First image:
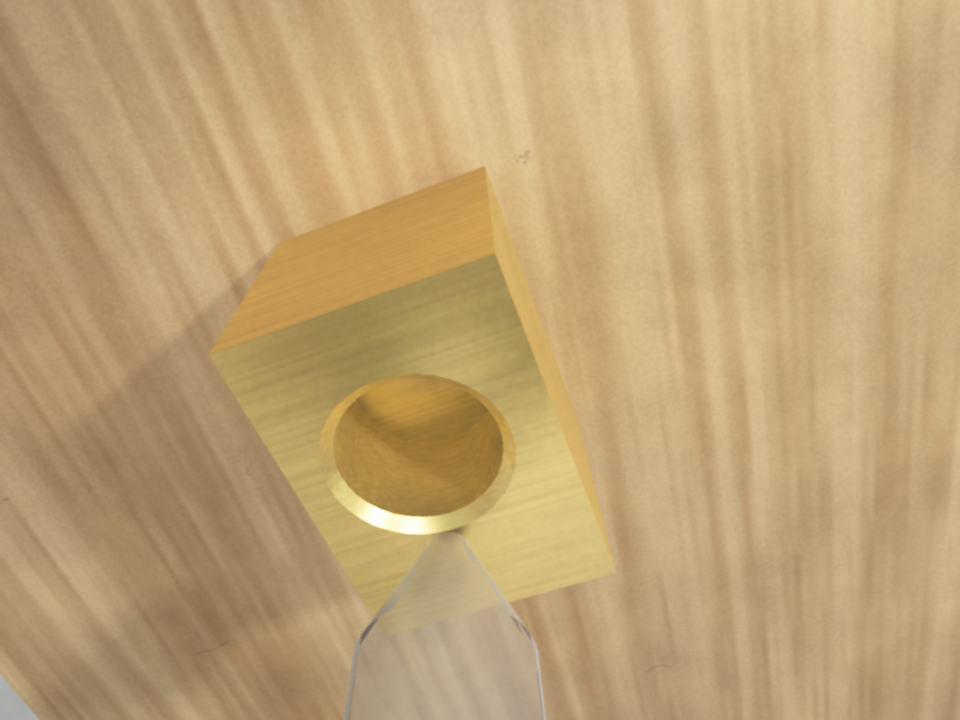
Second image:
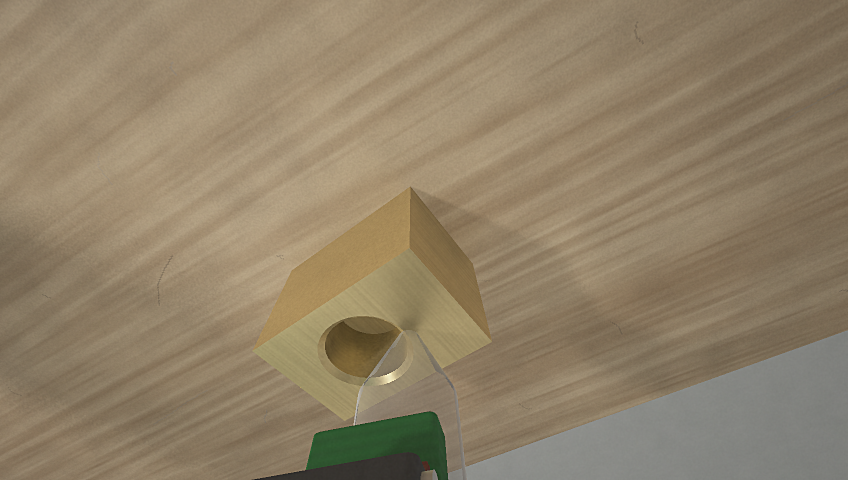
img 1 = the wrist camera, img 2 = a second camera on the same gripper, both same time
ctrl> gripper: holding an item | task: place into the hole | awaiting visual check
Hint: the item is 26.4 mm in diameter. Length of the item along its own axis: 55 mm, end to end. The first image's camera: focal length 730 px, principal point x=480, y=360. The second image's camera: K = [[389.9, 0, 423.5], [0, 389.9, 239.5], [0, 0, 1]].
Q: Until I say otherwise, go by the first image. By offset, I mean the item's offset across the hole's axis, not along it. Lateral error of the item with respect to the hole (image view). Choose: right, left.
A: Right
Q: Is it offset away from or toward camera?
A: Away
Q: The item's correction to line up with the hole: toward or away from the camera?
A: Toward
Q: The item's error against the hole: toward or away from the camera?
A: Away
